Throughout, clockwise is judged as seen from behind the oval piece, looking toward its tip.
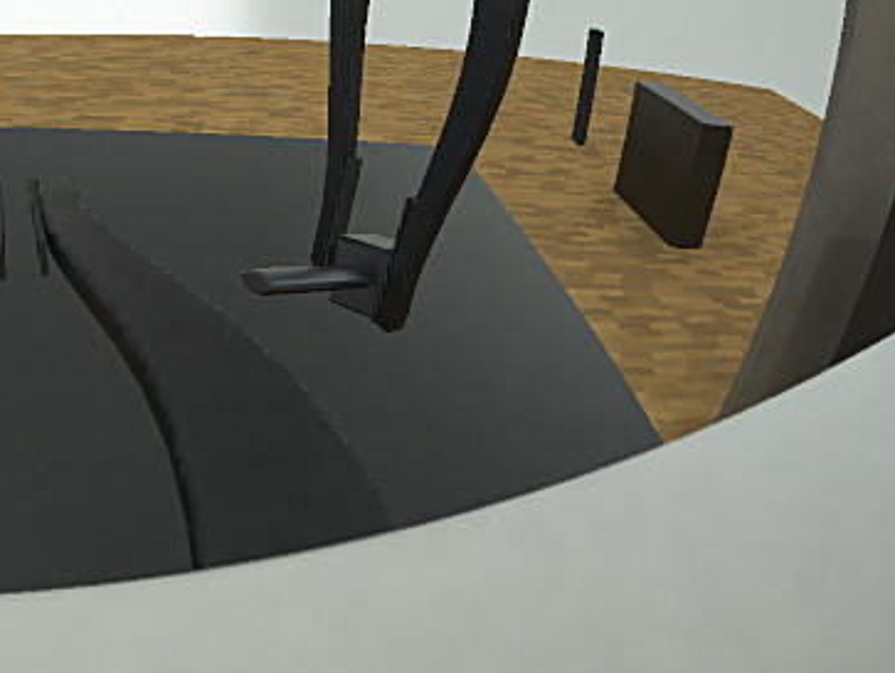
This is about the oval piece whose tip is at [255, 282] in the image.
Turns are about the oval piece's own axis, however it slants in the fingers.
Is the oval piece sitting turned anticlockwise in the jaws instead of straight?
no
